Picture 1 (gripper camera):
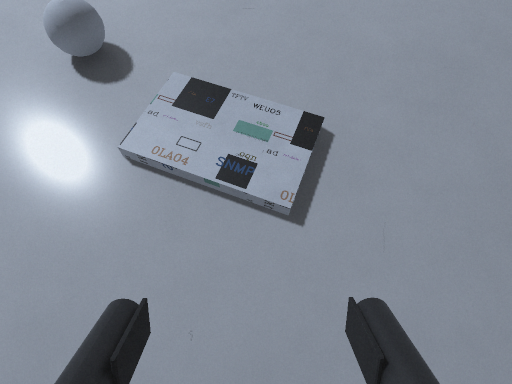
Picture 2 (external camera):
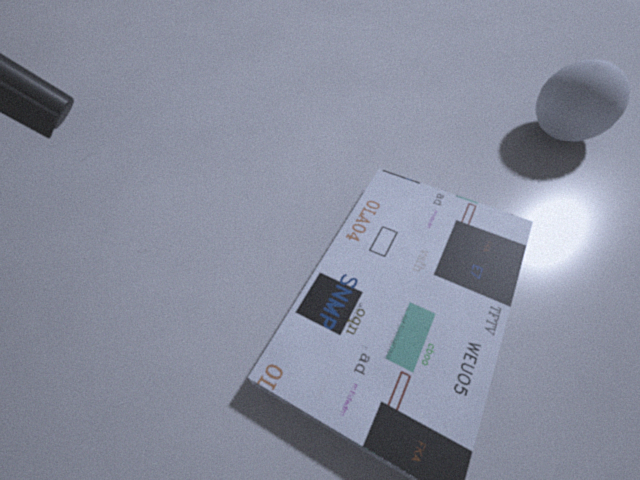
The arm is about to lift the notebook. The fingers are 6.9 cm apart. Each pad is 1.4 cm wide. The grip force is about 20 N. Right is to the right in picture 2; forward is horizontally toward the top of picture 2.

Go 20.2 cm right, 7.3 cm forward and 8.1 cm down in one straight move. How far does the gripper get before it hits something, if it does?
About 17.3 cm
